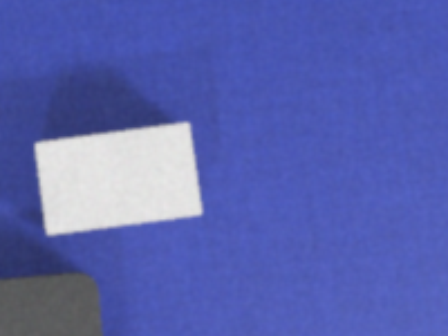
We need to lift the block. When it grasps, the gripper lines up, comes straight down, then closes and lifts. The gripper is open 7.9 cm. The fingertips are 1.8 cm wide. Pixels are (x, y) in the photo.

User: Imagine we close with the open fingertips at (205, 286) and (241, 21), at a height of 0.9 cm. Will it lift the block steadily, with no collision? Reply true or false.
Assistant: false
